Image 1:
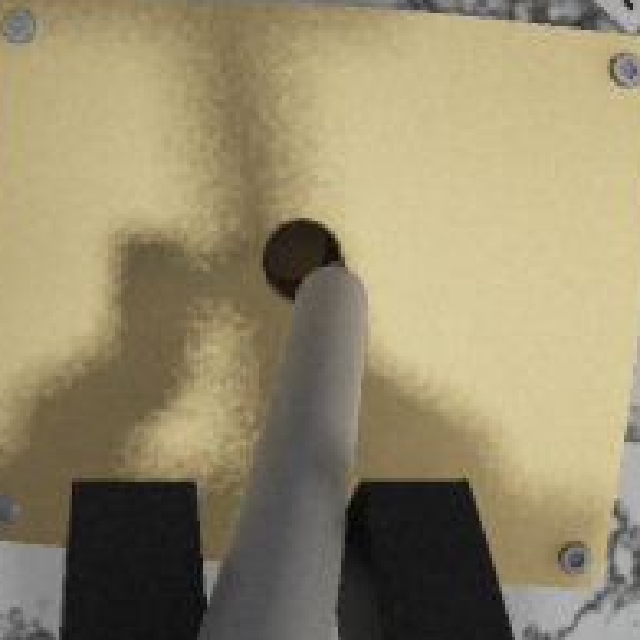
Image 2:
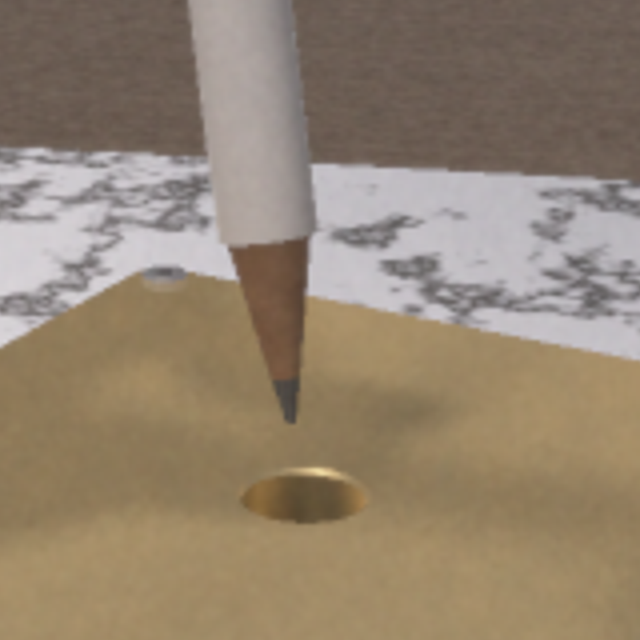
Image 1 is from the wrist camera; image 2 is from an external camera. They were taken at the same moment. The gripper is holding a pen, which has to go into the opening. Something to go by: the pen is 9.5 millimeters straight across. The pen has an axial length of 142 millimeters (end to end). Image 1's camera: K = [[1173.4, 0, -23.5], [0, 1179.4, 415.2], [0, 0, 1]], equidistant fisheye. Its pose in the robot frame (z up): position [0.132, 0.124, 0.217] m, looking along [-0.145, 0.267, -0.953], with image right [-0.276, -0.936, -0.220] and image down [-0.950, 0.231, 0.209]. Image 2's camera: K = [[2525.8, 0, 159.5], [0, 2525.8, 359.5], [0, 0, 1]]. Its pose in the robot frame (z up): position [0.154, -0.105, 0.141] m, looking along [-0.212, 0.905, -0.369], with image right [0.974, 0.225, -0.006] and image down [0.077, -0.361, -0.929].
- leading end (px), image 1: [339, 262]
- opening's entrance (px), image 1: [301, 261]
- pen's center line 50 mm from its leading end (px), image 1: [315, 396]
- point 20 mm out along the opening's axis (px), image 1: [309, 273]
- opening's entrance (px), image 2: [304, 494]
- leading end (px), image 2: [291, 423]
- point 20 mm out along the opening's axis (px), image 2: [307, 304]
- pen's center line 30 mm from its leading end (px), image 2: [253, 109]
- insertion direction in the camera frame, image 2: [0.01, 0.93, 0.37]
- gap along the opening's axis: 10 mm
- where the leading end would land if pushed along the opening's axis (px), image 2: [289, 515]
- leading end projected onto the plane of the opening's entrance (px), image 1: [333, 256]
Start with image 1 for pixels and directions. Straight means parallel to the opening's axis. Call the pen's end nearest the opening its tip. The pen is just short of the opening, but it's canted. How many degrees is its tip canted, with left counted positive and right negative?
-7°
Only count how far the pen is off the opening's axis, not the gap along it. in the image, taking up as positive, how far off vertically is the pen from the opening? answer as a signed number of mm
+1 mm
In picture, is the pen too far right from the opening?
Yes
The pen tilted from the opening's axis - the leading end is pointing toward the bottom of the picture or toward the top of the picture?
up
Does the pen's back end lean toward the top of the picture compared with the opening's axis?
no
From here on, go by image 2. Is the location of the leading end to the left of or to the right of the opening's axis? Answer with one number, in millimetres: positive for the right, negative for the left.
-1
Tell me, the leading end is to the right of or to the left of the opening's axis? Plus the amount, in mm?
left, 1 mm
